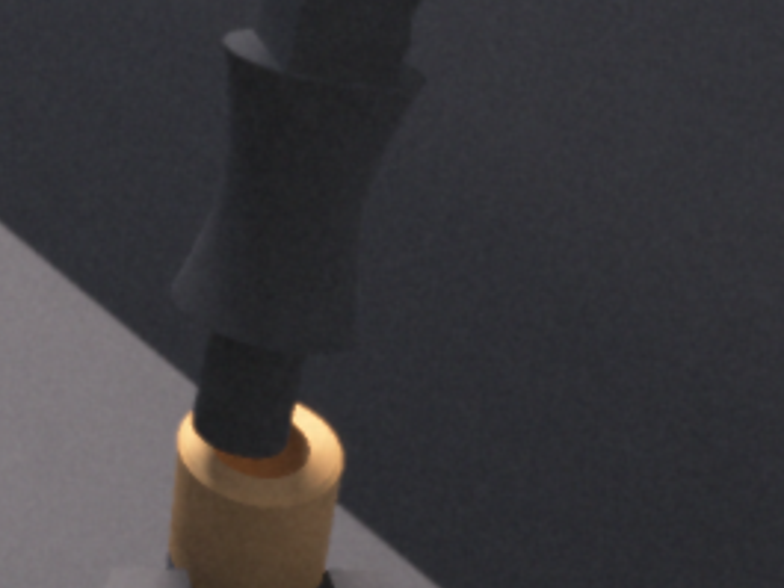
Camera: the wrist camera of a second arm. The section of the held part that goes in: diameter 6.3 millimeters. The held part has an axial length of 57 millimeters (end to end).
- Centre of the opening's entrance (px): (260, 443)
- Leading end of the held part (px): (237, 434)
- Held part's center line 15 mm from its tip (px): (286, 220)
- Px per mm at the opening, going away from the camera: 10.3
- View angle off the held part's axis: 64 degrees
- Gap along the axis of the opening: 1.9 mm
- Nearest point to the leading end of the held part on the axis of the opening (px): (262, 421)
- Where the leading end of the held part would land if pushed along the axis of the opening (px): (235, 456)
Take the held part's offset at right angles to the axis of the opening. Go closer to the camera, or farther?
Farther.
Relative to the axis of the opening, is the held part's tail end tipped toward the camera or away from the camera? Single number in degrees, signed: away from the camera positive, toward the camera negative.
15
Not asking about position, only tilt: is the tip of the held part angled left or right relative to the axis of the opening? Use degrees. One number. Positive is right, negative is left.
-5
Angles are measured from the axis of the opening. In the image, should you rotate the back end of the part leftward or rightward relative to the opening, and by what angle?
Leftward, 5°
